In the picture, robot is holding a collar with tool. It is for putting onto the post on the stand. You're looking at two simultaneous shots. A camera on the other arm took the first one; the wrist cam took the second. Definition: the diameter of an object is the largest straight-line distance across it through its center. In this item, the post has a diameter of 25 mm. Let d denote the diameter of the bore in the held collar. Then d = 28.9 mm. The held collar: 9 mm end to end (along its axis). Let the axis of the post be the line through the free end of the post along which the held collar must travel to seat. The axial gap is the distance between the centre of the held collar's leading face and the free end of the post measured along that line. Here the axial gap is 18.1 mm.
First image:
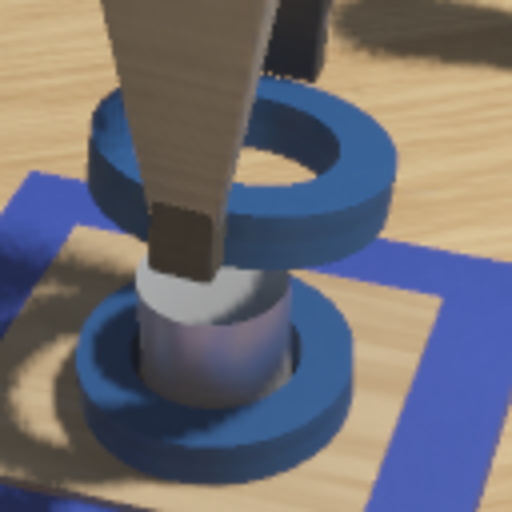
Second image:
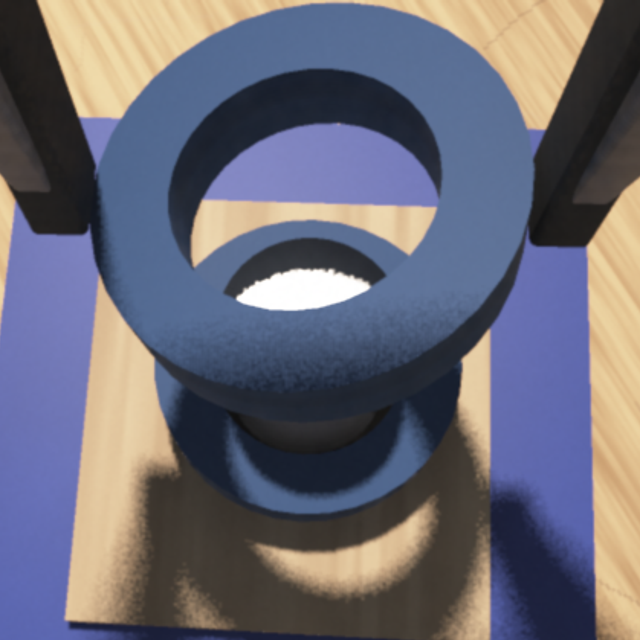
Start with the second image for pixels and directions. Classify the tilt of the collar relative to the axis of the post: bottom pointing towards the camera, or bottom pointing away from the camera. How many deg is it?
4.8 degrees towards

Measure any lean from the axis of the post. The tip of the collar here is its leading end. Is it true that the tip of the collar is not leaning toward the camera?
No

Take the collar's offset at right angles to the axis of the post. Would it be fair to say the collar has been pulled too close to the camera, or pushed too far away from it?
pushed

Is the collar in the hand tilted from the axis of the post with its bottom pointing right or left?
right
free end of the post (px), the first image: [213, 275]
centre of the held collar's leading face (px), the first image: [239, 191]
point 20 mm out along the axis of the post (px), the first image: [210, 175]
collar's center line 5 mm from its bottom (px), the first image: [242, 162]
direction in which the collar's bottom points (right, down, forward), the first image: [-0.15, 0.81, 0.56]
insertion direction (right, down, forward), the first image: [-0.03, 0.73, 0.68]
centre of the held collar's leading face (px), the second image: [313, 230]
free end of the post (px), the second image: [309, 324]
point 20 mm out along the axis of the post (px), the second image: [312, 261]
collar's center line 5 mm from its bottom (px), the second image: [306, 206]
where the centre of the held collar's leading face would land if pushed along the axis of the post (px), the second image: [310, 291]
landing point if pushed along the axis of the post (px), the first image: [240, 280]

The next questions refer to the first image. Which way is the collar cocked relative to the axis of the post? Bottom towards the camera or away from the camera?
towards

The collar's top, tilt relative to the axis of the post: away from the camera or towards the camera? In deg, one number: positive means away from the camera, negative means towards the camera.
7.5
